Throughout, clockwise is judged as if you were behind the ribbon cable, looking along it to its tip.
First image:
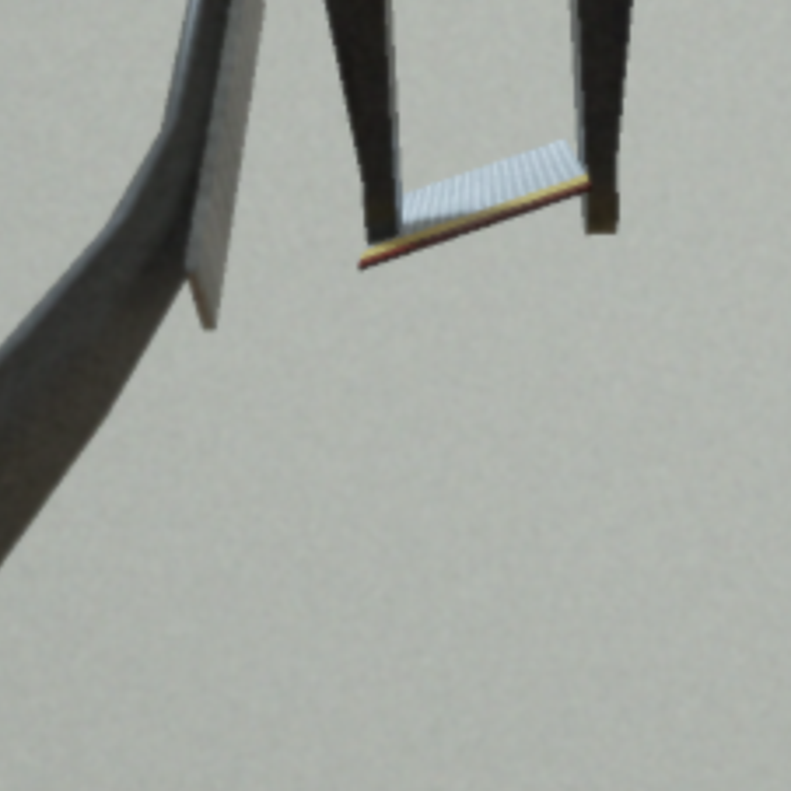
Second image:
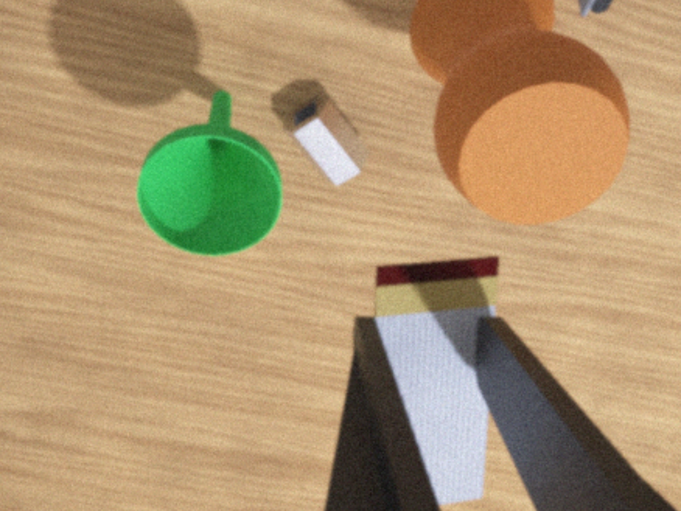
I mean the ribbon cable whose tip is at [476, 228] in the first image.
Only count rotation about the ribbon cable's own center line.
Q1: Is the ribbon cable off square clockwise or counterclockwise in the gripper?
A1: clockwise
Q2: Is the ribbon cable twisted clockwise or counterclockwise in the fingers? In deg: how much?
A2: clockwise, 16°
